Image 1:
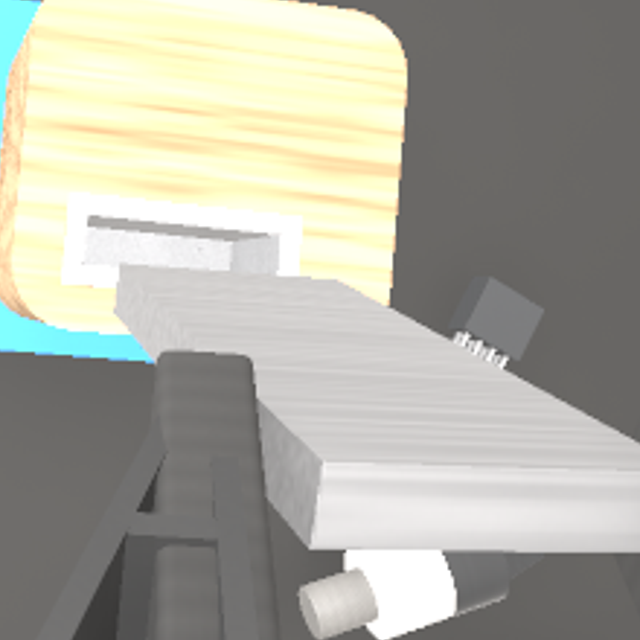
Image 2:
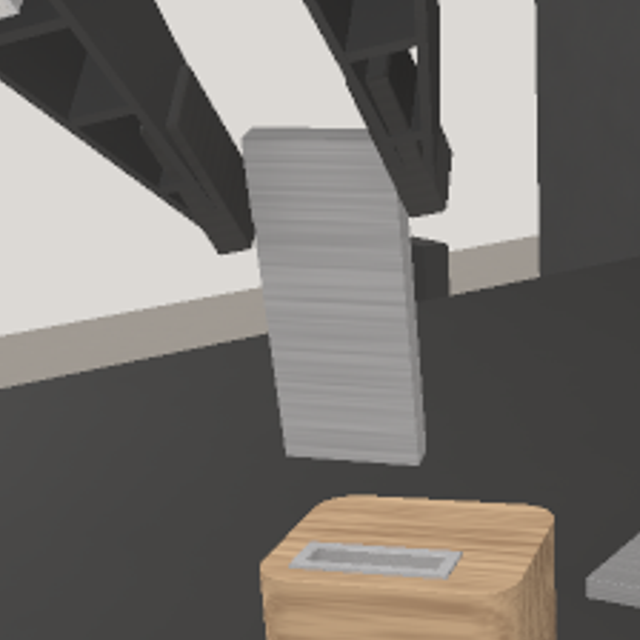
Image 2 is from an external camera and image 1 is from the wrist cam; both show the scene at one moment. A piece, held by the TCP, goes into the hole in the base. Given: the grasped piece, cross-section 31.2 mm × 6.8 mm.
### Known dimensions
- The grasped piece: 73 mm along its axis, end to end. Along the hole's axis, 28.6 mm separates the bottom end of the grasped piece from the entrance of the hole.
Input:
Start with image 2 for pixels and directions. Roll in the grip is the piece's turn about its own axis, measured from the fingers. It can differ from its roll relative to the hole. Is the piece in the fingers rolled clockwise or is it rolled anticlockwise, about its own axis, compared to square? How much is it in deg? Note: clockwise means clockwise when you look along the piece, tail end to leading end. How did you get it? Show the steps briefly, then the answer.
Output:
Across its leading end, its midline runs from [291, 448] to [422, 458]
Square in the fingers, that would run from [290, 450] to [423, 457]
So it's rolled about 2° clockwise
Final answer: clockwise, 2 deg
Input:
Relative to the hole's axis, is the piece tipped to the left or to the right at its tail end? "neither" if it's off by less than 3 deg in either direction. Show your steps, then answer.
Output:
Leading end at [356, 453]
50 mm back along its center line: [333, 244]
If it were straight, that would be at [340, 229]
The difference has a component of 7.8 px to the left
At about 4.79 px/mm, that's 7.8 / 4.79 = 1.6 mm
Its tail end leans asin(1.6 / 50) = 2° that way, so its leading end points to the right
Final answer: neither
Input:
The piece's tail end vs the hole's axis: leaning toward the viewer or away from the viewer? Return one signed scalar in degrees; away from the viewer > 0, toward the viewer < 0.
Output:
-12
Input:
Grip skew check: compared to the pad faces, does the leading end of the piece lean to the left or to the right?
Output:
left
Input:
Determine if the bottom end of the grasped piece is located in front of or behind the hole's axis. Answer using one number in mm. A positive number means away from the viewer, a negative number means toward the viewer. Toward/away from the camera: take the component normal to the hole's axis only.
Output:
-6.6
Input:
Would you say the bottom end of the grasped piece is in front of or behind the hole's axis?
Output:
in front
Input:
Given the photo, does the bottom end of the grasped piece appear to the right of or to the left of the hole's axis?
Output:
left
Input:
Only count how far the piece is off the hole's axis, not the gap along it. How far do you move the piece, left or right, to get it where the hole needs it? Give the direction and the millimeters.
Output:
2.9 mm right
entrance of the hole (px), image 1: [185, 249]
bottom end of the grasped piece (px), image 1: [227, 295]
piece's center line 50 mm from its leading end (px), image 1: [381, 412]
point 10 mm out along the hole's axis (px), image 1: [200, 247]
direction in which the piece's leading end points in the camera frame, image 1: [-0.22, -0.19, 0.96]
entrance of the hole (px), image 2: [375, 557]
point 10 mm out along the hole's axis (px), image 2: [373, 518]
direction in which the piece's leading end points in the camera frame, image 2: [0.07, 0.81, 0.59]
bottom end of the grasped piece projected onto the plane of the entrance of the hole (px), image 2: [364, 569]
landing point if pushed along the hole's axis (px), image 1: [178, 293]
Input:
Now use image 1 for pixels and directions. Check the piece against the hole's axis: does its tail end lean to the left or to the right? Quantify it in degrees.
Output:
right, 1 deg
